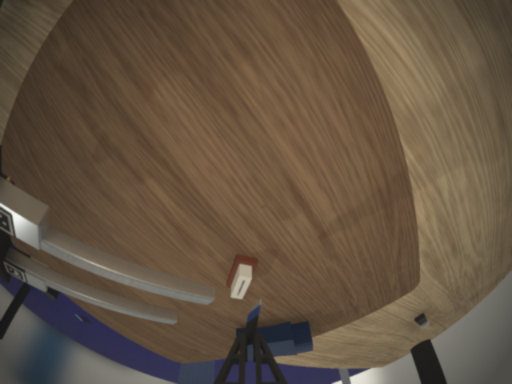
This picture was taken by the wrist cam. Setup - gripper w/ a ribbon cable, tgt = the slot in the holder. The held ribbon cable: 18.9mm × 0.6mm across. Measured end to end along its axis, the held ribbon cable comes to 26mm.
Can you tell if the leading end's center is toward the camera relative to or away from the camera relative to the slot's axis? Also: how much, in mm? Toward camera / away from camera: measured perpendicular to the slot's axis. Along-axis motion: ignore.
14.7 mm toward

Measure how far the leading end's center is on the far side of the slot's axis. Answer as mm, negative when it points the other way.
-14.7

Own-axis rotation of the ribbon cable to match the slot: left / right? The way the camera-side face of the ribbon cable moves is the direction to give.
left

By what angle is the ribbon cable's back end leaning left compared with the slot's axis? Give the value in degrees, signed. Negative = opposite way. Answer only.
10

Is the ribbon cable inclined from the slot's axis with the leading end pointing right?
yes

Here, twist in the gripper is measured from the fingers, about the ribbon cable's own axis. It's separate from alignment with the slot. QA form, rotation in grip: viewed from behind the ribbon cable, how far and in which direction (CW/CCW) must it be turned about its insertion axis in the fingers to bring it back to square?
22° CCW

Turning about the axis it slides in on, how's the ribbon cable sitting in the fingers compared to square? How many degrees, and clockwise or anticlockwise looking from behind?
22 degrees clockwise

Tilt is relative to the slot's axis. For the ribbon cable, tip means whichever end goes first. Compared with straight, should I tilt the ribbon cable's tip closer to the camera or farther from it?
Farther from the camera.

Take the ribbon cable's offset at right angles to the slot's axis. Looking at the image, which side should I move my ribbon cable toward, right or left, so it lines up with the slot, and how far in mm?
Left, 9.1 mm

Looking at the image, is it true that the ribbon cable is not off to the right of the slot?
No
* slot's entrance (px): [240, 288]
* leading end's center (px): [255, 304]
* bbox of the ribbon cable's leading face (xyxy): [249, 298, 261, 308]
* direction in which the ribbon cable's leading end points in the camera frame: [0.15, -0.59, 0.80]
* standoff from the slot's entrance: 21.9 mm
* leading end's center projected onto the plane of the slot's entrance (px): [254, 276]
